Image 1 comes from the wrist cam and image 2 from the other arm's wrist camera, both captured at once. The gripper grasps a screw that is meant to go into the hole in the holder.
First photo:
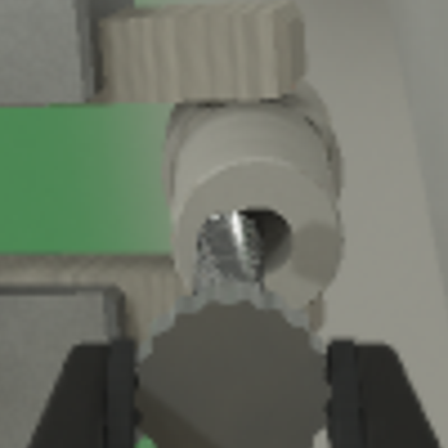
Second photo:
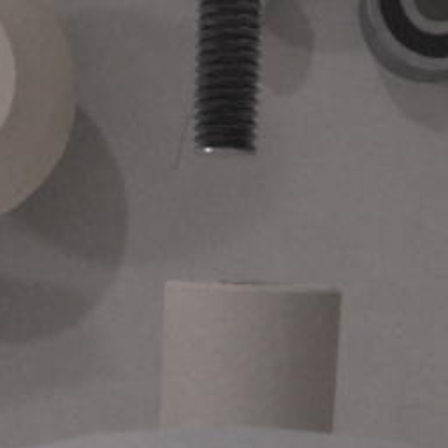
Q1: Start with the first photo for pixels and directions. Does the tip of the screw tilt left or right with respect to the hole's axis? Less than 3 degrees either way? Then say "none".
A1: none
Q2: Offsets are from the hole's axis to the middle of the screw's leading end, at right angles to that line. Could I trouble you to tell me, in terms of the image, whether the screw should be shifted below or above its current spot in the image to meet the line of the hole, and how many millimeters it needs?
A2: Below, 2.9 mm
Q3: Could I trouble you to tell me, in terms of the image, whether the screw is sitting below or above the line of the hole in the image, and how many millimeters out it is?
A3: Above, 2.9 mm
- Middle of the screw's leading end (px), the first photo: (228, 243)
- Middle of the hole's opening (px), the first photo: (257, 242)
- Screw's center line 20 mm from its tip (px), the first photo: (230, 307)
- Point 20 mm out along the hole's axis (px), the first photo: (262, 302)
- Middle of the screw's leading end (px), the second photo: (224, 156)
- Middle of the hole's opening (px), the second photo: (253, 283)
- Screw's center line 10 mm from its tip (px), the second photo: (229, 34)
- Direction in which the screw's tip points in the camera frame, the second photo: [-0.04, 0.98, 0.21]
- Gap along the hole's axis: 1.10 cm
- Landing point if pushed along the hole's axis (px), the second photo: (219, 282)
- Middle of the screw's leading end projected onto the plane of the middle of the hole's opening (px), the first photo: (227, 213)
